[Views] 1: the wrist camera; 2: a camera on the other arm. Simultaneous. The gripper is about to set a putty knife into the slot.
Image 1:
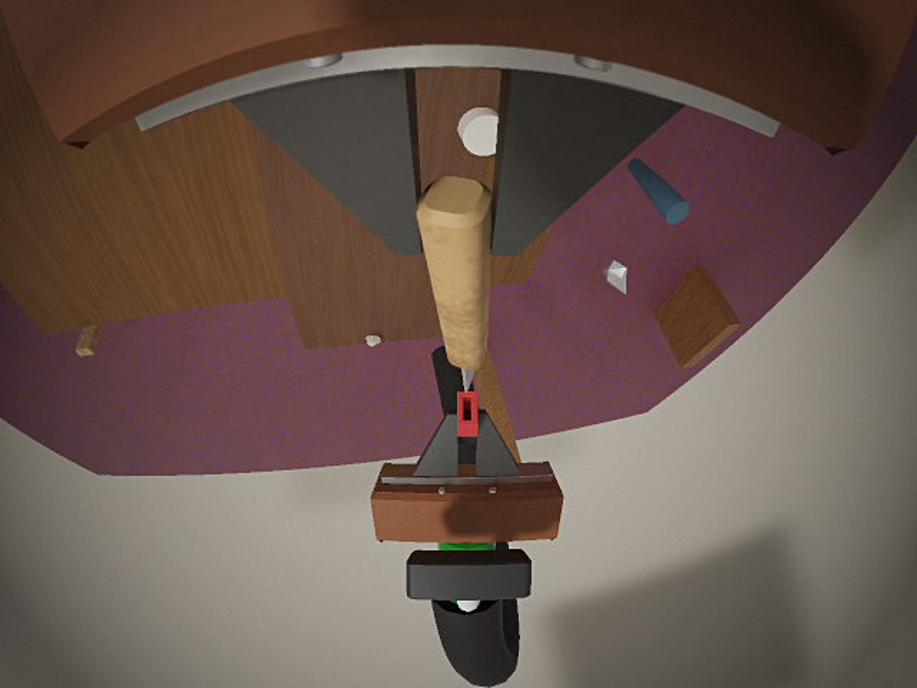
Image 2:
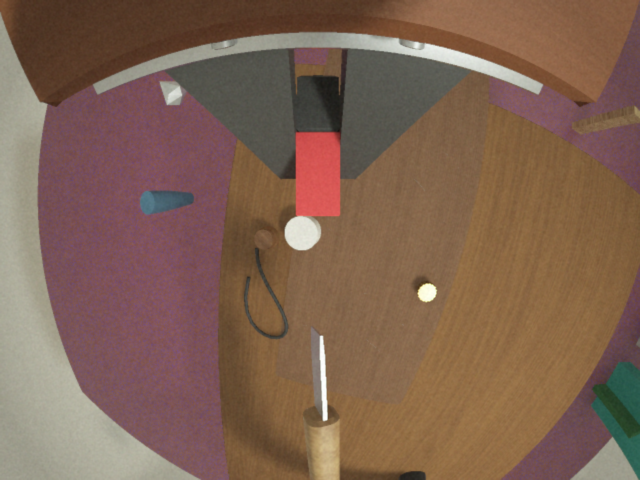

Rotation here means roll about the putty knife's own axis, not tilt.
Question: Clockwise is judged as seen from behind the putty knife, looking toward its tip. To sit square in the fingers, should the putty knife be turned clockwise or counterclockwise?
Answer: Counterclockwise
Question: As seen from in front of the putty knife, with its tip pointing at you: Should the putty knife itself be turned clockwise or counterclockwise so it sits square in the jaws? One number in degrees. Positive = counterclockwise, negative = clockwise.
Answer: -19
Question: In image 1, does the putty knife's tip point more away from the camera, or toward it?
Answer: Away
